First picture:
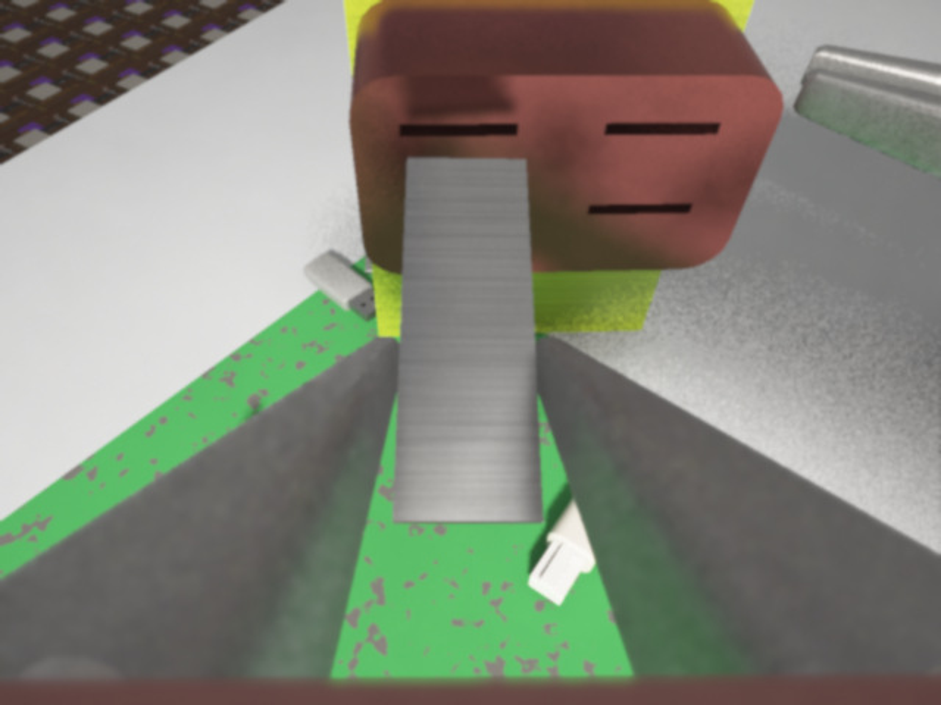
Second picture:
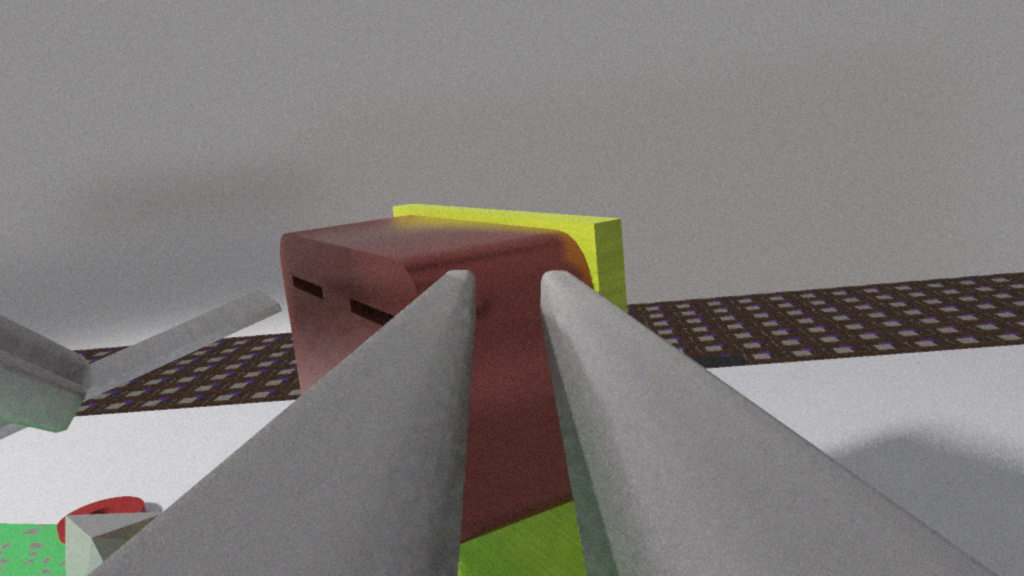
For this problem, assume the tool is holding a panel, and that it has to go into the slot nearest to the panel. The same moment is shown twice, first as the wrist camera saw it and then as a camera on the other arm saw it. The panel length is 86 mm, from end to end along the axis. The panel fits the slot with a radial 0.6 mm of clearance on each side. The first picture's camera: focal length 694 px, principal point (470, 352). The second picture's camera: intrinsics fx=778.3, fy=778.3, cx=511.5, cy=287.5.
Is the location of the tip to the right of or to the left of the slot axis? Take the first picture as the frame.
right
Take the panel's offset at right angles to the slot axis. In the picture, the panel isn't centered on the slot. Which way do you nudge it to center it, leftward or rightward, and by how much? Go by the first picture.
Leftward, 1.2 mm
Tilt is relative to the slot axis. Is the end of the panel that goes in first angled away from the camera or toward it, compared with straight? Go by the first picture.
toward
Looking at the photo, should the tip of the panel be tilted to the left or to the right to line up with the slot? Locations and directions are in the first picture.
To the left.
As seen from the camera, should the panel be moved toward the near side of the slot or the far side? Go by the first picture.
near
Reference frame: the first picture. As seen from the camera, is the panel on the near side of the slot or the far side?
far
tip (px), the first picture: (466, 161)
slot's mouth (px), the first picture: (458, 130)
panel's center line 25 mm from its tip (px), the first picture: (466, 249)
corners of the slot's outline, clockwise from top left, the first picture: (398, 124), (518, 123), (517, 136), (399, 136)
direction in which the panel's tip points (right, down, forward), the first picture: [-0.01, -0.91, 0.42]
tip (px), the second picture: (270, 299)
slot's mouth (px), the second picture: (307, 286)
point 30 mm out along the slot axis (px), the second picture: (194, 307)
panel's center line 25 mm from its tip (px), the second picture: (179, 340)
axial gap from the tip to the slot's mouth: 10.9 mm
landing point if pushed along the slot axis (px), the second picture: (309, 292)
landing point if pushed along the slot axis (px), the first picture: (464, 135)
